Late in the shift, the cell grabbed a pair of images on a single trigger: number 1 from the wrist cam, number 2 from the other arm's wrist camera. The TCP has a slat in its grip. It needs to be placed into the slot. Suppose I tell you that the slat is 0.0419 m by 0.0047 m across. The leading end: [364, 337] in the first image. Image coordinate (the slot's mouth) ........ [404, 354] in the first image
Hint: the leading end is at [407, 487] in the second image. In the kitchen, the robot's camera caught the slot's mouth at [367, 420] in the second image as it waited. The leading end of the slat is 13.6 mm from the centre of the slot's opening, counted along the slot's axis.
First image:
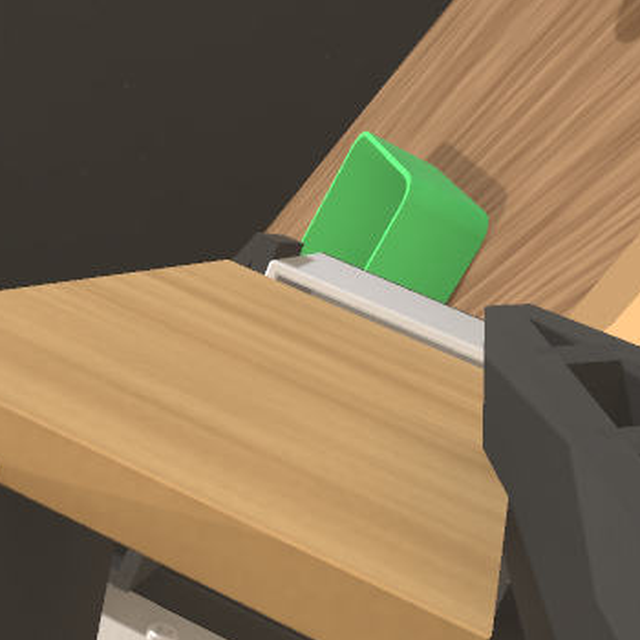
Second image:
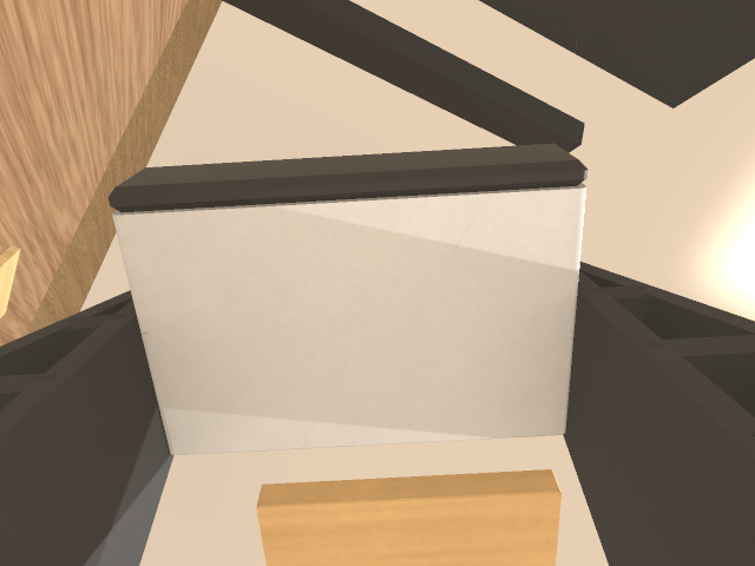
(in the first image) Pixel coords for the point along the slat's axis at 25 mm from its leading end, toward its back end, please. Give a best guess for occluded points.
[320, 366]

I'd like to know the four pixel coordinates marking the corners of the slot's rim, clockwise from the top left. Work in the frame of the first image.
[277, 275], [557, 395], [538, 437], [261, 316]

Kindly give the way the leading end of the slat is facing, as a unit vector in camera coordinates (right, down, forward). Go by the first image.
[0.24, -0.15, 0.96]

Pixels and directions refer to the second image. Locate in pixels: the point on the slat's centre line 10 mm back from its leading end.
[410, 540]

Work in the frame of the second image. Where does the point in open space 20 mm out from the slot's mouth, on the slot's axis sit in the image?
[376, 537]

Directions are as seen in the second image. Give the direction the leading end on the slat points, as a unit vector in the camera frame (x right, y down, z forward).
[-0.06, -0.91, -0.40]

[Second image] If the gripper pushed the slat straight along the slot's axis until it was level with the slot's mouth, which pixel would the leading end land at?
[403, 406]

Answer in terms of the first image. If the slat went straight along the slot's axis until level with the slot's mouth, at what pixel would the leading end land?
[381, 325]

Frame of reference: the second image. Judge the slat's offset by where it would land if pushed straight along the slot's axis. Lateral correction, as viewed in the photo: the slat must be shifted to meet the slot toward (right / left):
Left

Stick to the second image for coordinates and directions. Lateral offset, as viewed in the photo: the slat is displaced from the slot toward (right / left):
Right

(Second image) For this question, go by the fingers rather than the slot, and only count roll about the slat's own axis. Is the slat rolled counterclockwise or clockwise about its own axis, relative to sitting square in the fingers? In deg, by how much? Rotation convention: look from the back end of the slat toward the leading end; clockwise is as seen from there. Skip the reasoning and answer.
26° clockwise

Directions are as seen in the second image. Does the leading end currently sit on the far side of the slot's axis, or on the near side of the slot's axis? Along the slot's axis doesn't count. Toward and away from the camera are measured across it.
Far side

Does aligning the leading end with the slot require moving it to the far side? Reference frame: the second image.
No
